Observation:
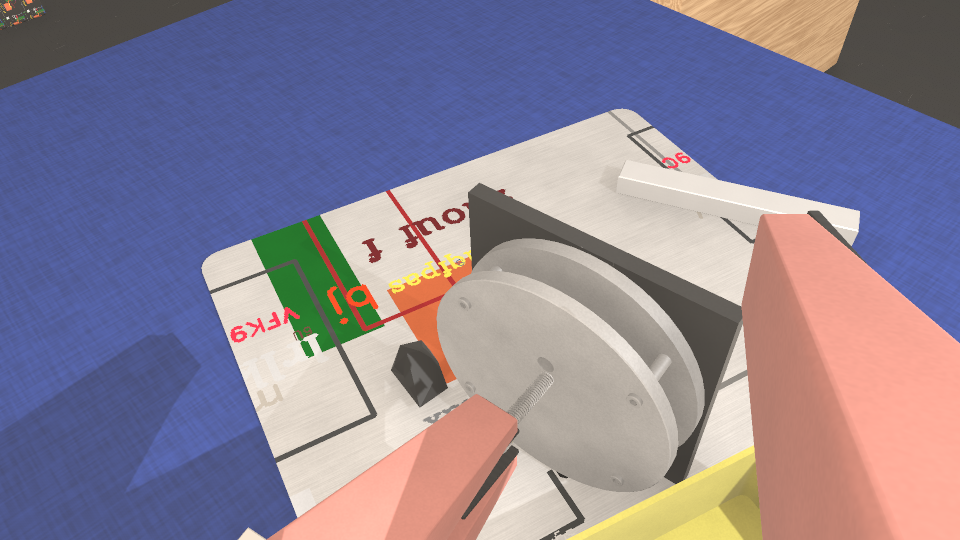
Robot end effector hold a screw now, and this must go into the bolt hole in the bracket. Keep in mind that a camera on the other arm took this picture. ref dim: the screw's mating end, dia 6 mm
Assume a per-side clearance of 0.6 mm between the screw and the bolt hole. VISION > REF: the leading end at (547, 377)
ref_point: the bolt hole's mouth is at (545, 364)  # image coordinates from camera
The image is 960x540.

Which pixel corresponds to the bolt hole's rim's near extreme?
(548, 360)
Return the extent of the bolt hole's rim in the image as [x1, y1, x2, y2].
[537, 357, 553, 372]
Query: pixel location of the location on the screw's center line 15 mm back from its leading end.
(523, 405)
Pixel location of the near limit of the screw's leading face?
(550, 374)
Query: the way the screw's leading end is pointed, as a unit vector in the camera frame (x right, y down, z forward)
[0.62, -0.58, 0.54]
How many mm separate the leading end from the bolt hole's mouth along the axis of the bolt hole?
4 mm
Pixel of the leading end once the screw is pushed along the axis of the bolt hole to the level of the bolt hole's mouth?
(553, 369)
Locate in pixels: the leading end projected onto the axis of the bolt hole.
(539, 372)
